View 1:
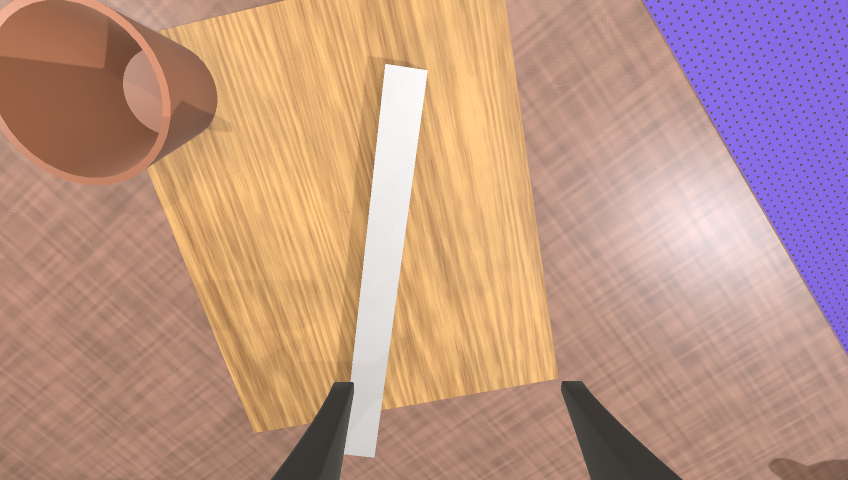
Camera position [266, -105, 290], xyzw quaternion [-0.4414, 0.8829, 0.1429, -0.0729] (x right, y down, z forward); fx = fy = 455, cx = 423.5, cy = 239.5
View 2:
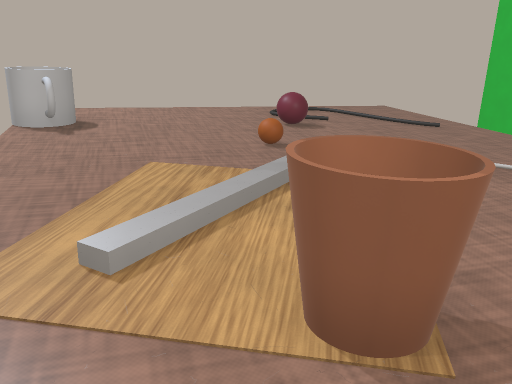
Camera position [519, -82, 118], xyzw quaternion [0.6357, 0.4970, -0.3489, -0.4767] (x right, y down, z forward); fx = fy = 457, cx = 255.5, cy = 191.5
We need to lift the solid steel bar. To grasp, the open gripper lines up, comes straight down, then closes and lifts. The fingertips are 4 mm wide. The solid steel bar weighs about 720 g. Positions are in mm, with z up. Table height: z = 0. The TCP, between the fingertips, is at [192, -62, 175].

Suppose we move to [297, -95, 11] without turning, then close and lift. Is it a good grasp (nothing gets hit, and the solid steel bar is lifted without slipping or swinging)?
No.

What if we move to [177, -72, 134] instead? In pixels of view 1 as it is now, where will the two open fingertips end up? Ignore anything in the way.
[413, 334] and [572, 333]

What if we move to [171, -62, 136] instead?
[402, 362] and [560, 361]

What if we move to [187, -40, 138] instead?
[332, 365] and [492, 364]

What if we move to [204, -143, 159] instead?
[549, 183] and [761, 182]
